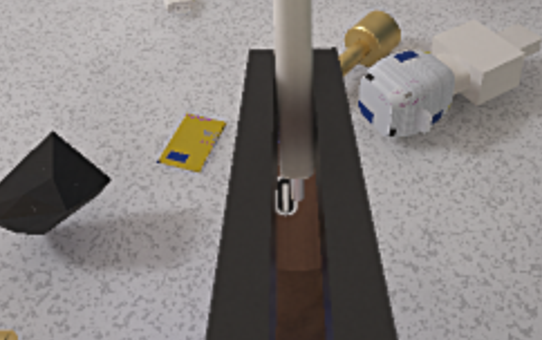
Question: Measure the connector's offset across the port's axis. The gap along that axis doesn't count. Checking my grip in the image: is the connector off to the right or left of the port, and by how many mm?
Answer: Right, 2.0 mm
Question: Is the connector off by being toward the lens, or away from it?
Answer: Toward the lens, 4.2 mm.
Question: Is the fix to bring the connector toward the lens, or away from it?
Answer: Away from the lens, 4.2 mm.
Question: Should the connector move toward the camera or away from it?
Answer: away
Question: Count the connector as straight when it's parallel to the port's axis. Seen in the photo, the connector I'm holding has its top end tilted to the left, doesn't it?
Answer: Yes
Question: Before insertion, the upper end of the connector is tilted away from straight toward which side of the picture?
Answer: Left
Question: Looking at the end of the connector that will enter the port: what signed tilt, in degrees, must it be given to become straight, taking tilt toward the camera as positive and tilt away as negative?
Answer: -6°
